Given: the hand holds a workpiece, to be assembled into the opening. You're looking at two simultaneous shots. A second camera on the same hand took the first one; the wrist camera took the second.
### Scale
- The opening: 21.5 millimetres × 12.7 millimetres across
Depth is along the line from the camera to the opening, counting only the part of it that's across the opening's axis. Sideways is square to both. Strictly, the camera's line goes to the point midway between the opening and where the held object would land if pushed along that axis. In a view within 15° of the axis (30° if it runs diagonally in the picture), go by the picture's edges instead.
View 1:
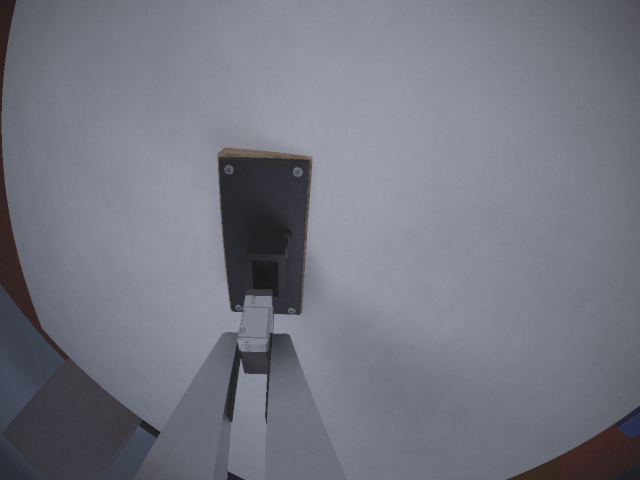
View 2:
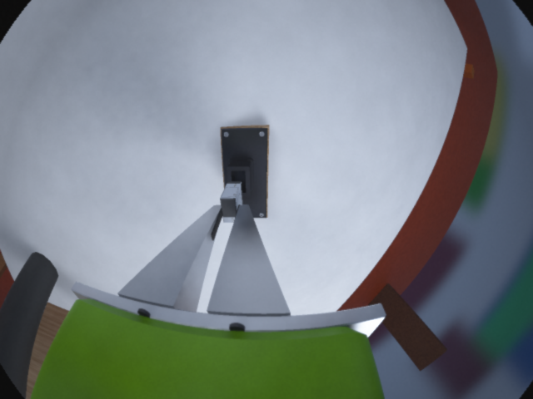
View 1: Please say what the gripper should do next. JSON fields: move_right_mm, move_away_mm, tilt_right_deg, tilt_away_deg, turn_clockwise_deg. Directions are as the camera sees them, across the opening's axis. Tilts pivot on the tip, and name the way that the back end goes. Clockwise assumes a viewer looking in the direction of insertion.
{"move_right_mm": 0.2, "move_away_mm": 0.7, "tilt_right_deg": -1, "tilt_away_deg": 0, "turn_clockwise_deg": 2}
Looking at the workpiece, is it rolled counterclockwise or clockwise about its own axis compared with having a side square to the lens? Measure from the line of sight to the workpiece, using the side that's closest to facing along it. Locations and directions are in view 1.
counterclockwise
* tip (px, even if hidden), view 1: (261, 305)
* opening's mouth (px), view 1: (265, 279)
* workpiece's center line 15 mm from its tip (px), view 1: (258, 331)
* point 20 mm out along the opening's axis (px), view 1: (261, 307)
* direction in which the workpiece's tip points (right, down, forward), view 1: [-0.07, -0.50, 0.86]
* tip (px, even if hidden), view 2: (235, 192)
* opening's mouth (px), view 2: (238, 182)
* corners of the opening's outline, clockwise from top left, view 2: (230, 170), (245, 170), (246, 193), (232, 192)
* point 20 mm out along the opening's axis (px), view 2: (235, 191)
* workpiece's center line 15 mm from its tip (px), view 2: (232, 201)
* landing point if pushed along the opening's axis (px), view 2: (238, 182)
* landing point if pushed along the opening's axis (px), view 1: (265, 278)
